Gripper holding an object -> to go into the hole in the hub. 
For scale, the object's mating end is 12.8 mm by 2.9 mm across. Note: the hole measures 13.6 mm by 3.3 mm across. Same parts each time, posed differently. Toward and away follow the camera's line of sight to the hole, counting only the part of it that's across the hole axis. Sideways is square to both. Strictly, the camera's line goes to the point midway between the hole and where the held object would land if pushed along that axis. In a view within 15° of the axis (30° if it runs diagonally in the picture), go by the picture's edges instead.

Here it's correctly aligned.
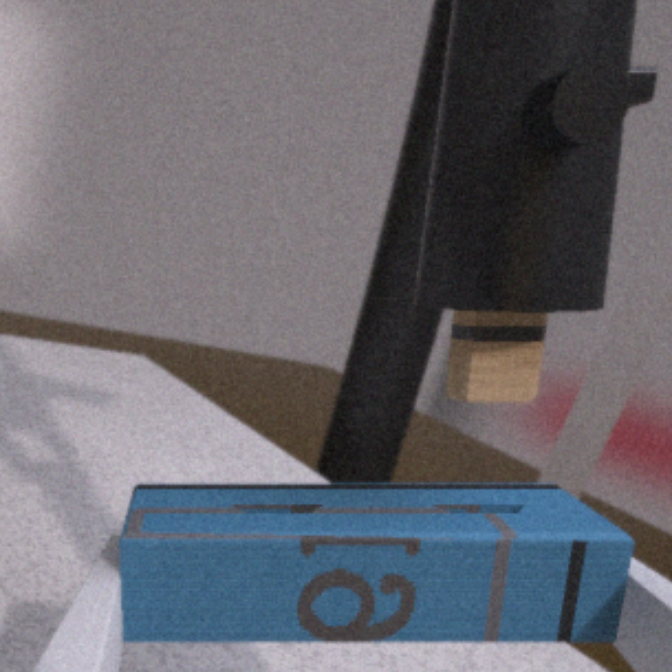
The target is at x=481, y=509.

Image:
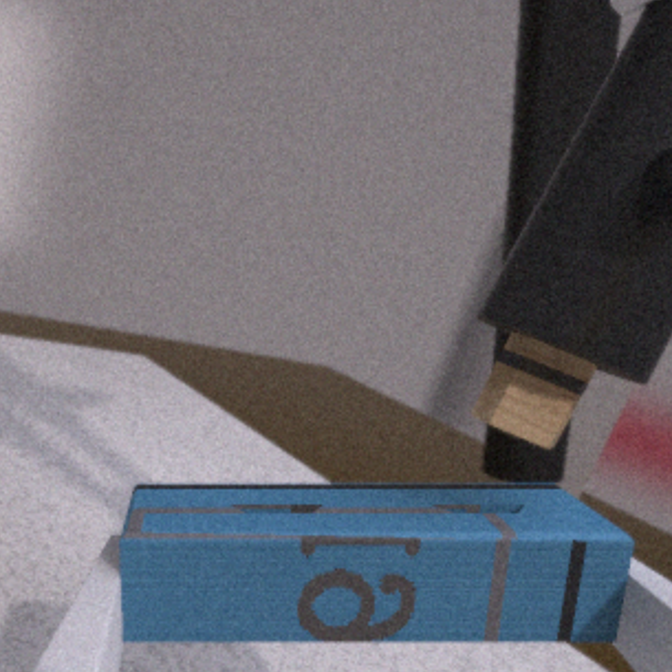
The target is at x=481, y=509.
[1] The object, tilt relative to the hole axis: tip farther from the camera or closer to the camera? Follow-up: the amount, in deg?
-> 11° closer
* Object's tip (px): x=514, y=434
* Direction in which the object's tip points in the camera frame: [-0.37, 0.90, 0.23]

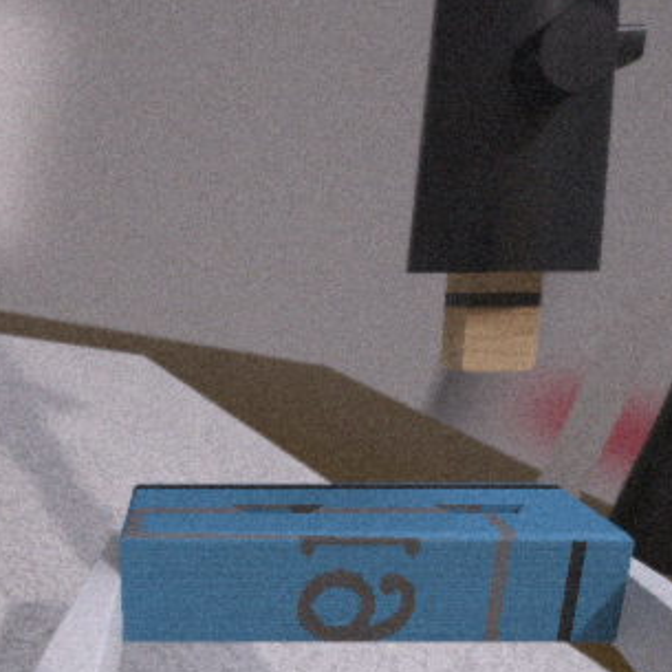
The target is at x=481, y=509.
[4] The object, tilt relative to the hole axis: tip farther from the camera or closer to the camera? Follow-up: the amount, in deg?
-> 2° closer
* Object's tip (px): x=491, y=369
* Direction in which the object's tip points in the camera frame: [0.01, 0.97, 0.24]

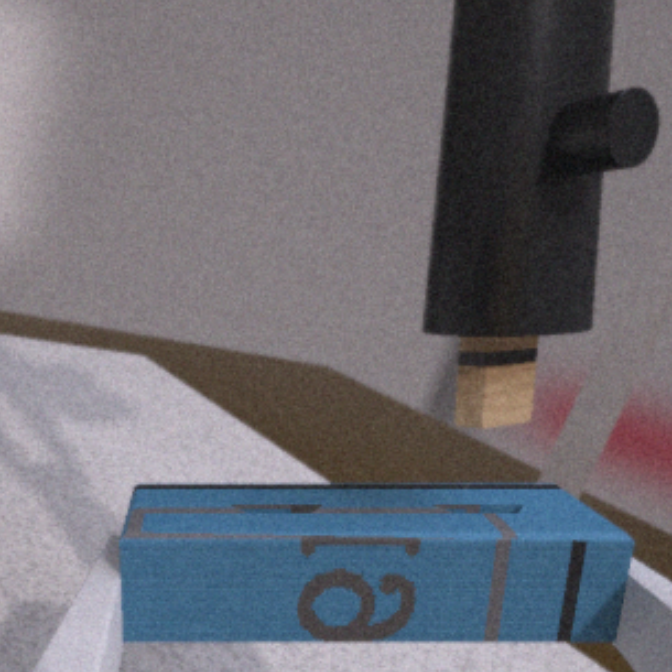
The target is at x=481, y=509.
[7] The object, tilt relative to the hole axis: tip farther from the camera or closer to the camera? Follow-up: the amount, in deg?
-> 1° closer
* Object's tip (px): x=498, y=423
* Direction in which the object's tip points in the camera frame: [0.02, 0.97, 0.25]

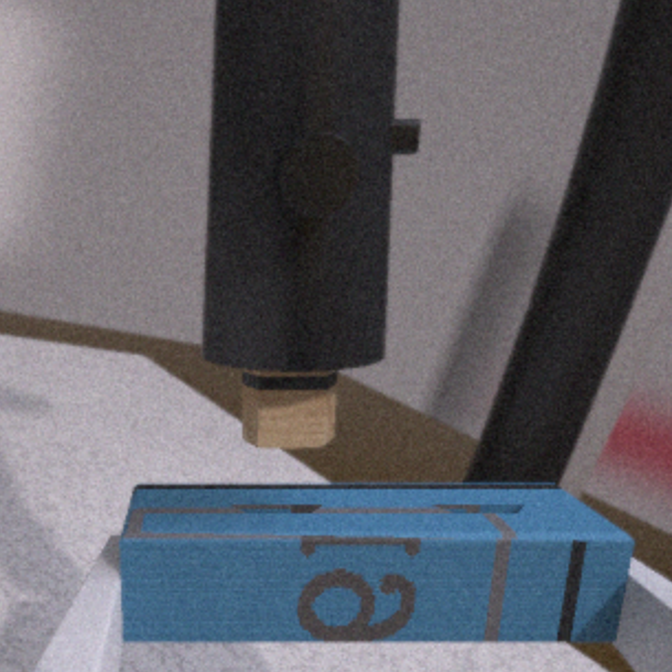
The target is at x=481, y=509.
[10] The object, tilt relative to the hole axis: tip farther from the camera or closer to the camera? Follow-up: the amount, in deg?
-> 5° farther
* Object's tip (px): x=288, y=444
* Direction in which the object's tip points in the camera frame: [0.01, 0.93, 0.37]

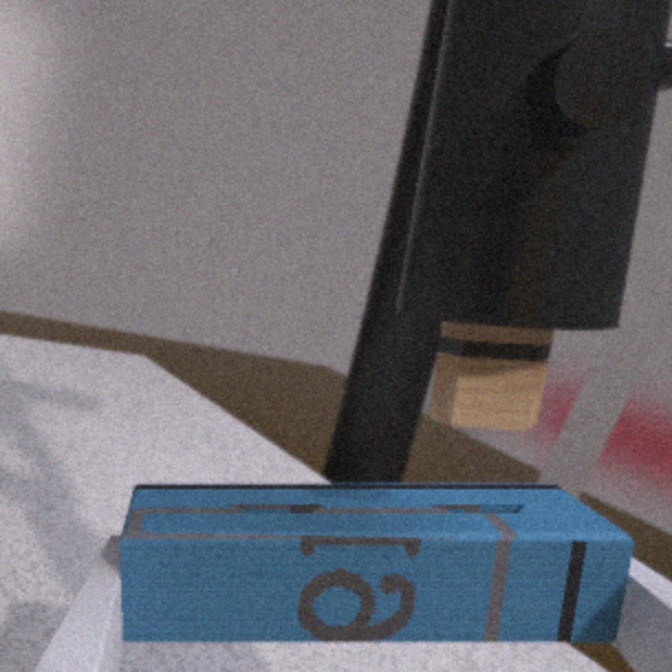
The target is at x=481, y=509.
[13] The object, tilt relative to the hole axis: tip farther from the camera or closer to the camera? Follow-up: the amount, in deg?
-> 0°
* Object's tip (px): x=485, y=425
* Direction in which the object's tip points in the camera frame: [-0.04, 0.95, 0.30]

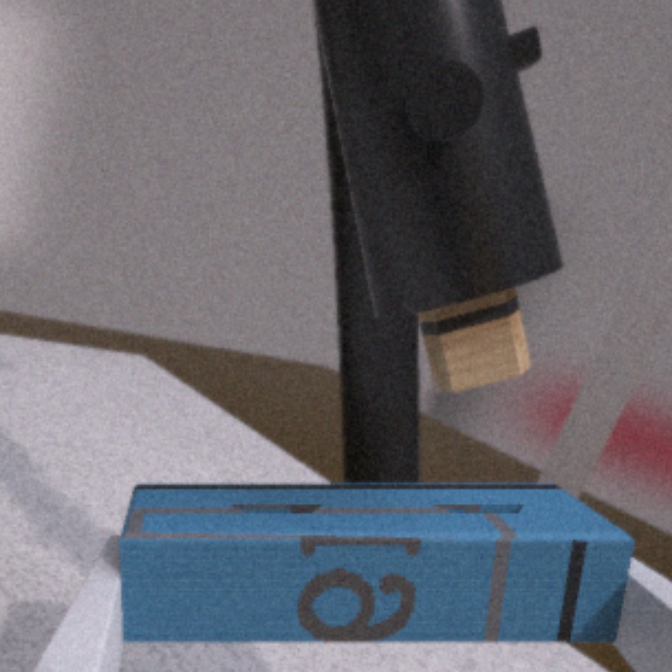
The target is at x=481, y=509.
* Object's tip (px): x=484, y=382
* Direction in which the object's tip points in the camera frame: [0.30, 0.93, 0.23]

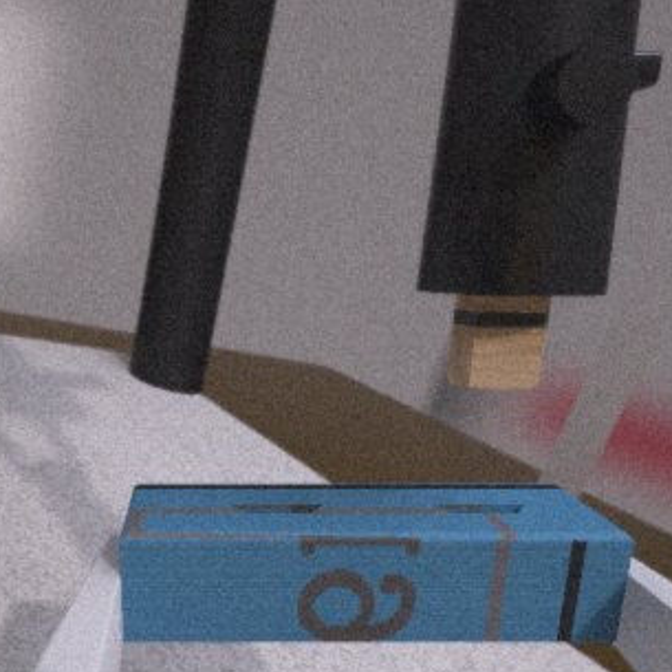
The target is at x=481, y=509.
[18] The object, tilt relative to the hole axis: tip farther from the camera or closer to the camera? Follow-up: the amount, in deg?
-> 0°
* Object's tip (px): x=496, y=386
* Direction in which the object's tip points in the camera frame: [-0.01, 0.96, 0.28]
